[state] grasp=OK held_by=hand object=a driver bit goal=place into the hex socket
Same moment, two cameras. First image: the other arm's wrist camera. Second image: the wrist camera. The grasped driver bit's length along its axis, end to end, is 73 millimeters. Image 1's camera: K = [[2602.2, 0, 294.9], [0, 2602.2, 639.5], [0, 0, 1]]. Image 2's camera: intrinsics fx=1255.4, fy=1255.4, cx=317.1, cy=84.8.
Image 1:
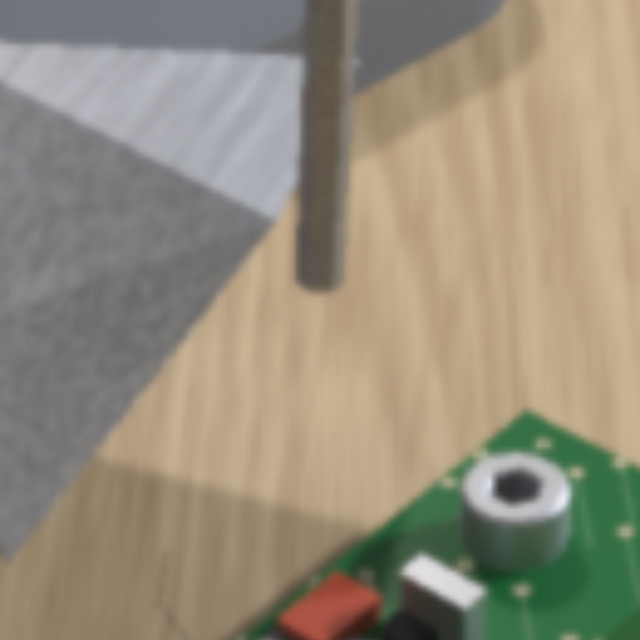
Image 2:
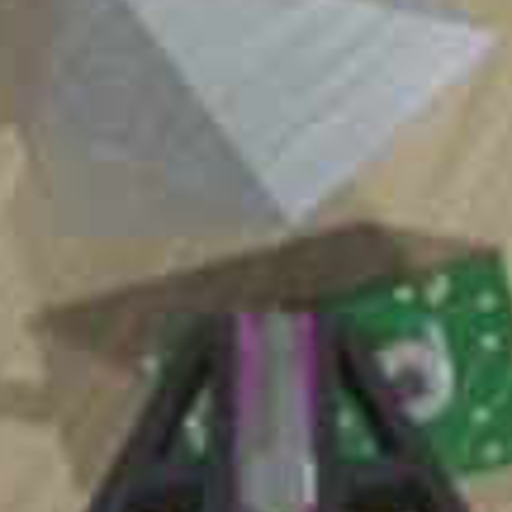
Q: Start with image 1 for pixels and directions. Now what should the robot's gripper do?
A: Tilt the driver bit's back end 4° left and 11° towards the camera, pivoting on its tip. Turn it 16° counterclockwise, as seen from its back end. Move the driver bit 17.9 mm right and 2.7 mm towards the camera. Then push it straight in.
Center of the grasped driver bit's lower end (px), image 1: (319, 284)
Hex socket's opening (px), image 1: (515, 486)
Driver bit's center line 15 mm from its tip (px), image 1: (325, 130)
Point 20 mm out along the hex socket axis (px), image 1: (517, 319)
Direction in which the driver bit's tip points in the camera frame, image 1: [-0.03, 0.83, 0.56]
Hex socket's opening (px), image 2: (407, 384)
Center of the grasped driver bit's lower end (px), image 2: (273, 328)
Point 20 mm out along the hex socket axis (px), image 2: (397, 432)
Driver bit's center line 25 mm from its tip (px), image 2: (273, 359)
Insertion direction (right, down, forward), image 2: [0.13, -0.03, 0.99]
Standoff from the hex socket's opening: 22.4 mm
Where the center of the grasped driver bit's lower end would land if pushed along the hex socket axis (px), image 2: (301, 289)
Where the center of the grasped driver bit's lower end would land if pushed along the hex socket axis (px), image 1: (329, 471)
